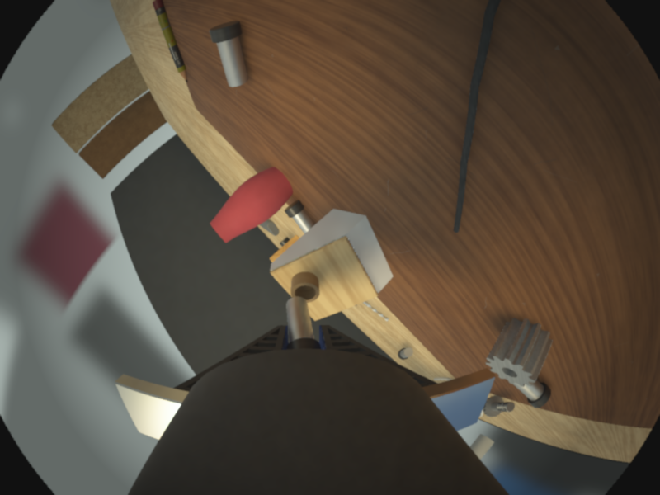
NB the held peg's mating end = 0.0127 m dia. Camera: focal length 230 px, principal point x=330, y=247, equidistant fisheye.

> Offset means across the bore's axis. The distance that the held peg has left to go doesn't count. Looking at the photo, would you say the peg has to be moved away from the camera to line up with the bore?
No

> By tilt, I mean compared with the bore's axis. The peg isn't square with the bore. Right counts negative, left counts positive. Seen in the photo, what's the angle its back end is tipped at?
-6.3°

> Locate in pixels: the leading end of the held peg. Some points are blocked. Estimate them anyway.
x=296, y=304

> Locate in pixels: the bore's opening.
x=305, y=293

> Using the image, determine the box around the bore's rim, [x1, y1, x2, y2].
[294, 285, 315, 300]

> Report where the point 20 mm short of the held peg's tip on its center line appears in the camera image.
x=300, y=329

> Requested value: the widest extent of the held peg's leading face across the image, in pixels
21 px

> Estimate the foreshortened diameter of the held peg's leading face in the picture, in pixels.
15 px

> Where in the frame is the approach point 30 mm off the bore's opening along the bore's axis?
x=305, y=333

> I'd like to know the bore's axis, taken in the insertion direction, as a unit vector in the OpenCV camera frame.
[-0.09, -0.57, 0.82]

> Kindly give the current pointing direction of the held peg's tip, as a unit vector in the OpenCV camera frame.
[-0.20, -0.48, 0.85]

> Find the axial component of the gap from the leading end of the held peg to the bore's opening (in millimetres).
7 mm

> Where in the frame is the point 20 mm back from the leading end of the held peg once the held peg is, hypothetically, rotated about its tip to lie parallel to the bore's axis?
x=296, y=332

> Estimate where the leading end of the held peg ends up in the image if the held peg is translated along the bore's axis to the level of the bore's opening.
x=297, y=296
